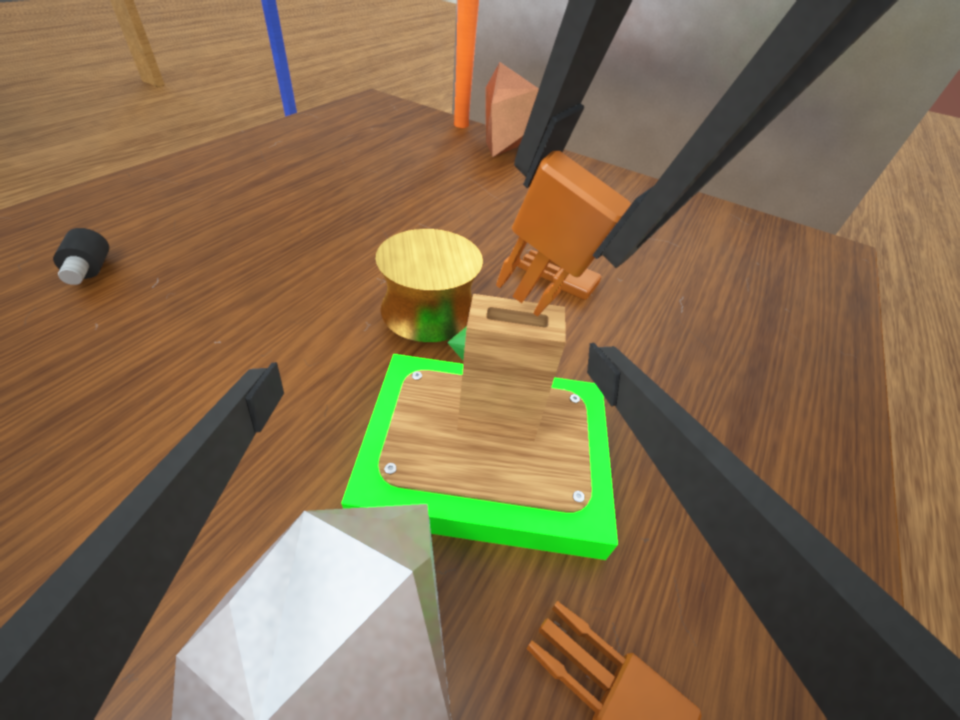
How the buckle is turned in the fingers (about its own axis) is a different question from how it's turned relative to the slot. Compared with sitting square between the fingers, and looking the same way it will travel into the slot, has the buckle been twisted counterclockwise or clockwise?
counterclockwise

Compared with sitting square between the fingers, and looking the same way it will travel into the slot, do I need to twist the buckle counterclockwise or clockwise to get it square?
clockwise

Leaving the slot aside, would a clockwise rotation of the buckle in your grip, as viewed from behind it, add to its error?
No

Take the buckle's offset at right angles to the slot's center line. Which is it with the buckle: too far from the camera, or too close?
Too far from the camera, 3.8 mm.

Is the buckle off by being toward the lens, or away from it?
Away from the lens, 3.8 mm.

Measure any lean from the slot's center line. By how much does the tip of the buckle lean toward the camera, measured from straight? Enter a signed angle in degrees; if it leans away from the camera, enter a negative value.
-18°

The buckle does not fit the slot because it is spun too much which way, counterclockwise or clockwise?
clockwise

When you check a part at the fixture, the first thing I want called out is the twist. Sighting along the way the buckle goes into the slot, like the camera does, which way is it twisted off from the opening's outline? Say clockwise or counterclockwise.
clockwise

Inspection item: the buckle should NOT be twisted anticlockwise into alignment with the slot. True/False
False

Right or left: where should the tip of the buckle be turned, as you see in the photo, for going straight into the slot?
right

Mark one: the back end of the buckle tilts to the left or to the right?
right
